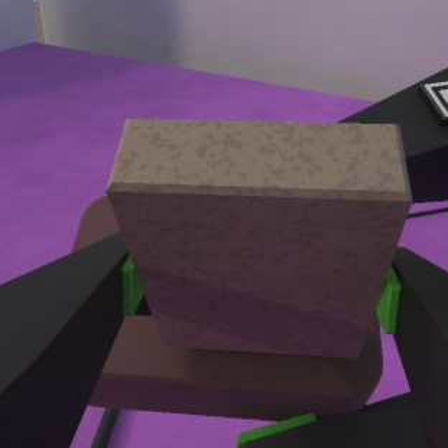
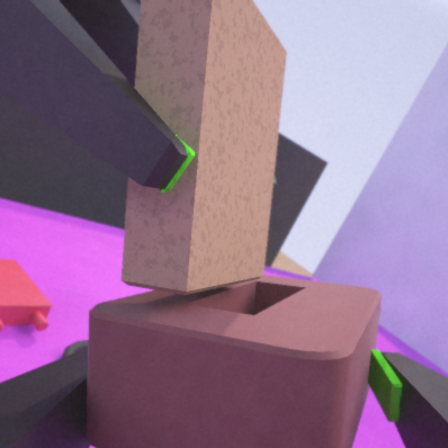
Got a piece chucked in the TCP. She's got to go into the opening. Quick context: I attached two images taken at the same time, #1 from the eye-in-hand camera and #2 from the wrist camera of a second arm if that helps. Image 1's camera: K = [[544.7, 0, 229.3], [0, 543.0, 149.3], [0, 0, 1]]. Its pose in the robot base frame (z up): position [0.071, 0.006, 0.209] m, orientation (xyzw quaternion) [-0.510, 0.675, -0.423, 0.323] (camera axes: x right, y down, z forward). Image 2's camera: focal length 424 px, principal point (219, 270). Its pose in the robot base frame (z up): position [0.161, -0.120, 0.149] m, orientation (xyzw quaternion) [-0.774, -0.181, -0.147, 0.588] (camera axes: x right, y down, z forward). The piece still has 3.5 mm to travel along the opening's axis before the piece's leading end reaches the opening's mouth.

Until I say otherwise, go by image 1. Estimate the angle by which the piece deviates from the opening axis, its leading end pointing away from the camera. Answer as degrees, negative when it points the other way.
-1
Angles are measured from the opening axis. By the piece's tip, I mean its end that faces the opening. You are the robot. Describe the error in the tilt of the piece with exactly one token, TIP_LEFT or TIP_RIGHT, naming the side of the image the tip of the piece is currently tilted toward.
TIP_RIGHT
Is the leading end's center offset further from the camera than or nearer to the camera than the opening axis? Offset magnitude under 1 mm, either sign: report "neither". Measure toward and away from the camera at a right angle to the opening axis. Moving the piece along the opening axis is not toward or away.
nearer
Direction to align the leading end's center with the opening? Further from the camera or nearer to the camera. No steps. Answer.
further
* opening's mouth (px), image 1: (215, 290)
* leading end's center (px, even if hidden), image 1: (261, 322)
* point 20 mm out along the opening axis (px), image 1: (211, 249)
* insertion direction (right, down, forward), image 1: [0.02, 0.64, 0.77]
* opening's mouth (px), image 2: (255, 294)
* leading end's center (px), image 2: (203, 281)
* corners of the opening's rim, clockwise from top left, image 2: (185, 304), (256, 281), (306, 287), (254, 315)
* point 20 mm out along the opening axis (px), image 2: (261, 213)
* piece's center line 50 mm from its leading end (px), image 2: (224, 57)
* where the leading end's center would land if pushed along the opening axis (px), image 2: (202, 296)
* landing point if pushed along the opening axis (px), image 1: (260, 328)
